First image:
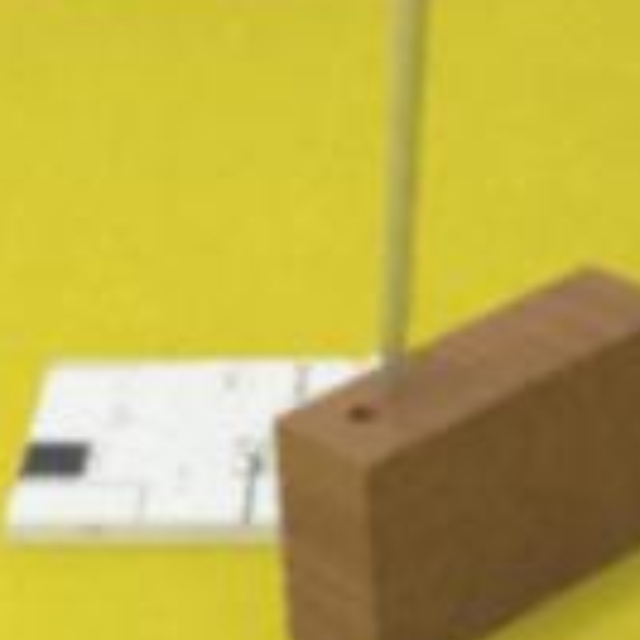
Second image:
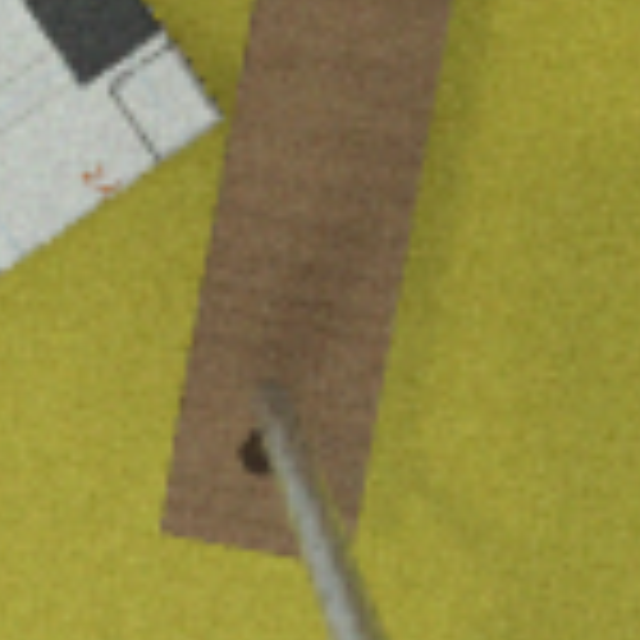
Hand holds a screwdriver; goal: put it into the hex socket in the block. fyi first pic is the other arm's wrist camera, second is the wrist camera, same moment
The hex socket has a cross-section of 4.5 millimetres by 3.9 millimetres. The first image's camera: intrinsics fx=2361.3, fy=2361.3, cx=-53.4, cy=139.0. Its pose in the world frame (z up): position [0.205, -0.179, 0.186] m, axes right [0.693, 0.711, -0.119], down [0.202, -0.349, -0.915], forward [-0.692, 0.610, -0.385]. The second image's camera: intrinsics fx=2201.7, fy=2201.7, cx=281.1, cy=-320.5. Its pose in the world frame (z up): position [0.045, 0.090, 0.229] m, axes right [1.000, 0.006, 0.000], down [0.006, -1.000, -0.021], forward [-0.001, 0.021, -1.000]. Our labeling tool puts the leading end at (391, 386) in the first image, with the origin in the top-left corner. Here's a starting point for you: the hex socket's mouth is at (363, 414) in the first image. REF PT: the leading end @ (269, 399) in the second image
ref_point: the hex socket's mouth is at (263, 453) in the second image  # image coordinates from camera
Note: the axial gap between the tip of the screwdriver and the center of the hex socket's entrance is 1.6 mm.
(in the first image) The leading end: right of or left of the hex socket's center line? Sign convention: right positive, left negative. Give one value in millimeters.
3.6
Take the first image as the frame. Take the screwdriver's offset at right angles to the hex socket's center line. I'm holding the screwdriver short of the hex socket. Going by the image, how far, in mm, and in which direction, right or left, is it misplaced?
3.6 mm, right
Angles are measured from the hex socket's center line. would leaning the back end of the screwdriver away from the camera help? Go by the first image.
yes
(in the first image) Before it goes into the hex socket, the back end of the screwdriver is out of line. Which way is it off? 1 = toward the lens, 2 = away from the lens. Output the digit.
1
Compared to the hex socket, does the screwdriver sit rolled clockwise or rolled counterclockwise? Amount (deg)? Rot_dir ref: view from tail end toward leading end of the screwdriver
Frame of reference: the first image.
Can't tell exactly from this view: somewhere between 2° counterclockwise and 37° counterclockwise. A closer look or another angle would help.
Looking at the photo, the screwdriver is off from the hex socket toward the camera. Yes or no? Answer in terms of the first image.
No
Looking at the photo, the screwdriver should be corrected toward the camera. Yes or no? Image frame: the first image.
Yes
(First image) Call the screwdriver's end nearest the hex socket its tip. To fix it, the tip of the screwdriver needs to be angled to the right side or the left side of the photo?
It needs to be angled to the right side.
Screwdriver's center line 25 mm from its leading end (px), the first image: (400, 216)
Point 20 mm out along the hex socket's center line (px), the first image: (355, 271)
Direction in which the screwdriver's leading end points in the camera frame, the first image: [0.04, 0.87, 0.48]
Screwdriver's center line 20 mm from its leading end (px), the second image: (300, 482)
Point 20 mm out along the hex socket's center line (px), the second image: (260, 537)
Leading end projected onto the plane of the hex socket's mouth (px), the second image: (269, 393)
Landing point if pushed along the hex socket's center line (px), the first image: (391, 397)
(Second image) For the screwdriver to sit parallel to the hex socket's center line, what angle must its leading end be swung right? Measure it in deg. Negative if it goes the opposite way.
7
